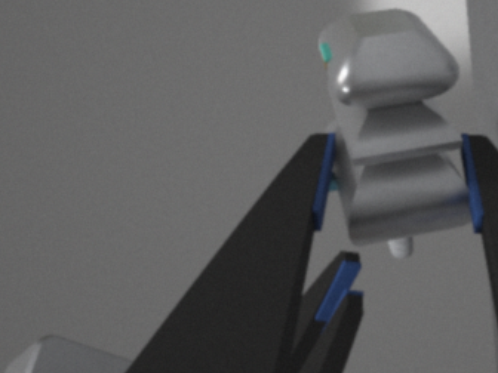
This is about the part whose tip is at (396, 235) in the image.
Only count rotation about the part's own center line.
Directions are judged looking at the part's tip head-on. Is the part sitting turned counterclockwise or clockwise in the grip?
Clockwise
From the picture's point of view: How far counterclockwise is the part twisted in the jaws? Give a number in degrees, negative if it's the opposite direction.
13.8
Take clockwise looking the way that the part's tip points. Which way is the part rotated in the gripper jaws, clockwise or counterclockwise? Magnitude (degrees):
Counterclockwise, 13.8 degrees
